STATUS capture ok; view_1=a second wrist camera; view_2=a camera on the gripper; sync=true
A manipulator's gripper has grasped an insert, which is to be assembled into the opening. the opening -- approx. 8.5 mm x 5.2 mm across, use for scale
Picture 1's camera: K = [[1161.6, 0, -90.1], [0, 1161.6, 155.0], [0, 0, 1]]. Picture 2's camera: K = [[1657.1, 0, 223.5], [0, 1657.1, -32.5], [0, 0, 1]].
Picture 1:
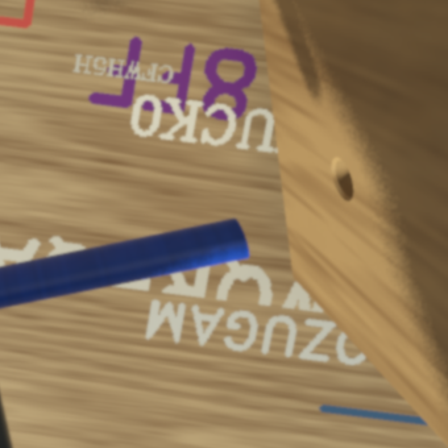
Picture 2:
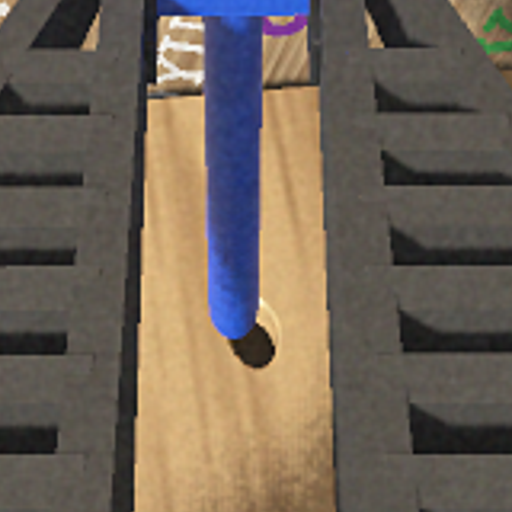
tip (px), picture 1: (240, 237)
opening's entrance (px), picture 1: (342, 179)
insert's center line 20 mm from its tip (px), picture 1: (97, 267)
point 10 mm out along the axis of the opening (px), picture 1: (271, 191)
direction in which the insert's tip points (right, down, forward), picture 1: [0.97, -0.21, -0.08]
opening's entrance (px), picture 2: (254, 332)
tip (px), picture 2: (233, 302)
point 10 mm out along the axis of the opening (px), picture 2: (258, 279)
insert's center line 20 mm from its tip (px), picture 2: (233, 178)
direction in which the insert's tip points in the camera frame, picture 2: [0.01, 0.71, 0.71]
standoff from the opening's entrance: 16.4 mm
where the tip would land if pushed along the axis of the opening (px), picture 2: (227, 391)
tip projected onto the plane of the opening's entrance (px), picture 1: (361, 217)
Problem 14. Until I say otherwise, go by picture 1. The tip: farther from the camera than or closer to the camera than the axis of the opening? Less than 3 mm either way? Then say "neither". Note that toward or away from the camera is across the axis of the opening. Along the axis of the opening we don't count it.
closer
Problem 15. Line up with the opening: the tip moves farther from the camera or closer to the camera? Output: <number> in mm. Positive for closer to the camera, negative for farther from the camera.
-5.4
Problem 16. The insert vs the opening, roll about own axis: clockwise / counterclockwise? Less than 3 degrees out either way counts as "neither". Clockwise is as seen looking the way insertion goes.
clockwise
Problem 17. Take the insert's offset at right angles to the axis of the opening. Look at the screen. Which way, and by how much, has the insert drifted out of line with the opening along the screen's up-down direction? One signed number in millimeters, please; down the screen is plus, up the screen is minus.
+5.7 mm
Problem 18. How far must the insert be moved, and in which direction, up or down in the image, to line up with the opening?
5.7 mm up
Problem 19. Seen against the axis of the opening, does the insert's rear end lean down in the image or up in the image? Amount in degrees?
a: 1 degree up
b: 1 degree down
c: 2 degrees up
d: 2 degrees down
d
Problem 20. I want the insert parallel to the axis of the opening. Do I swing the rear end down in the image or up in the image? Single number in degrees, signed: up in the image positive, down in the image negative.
2
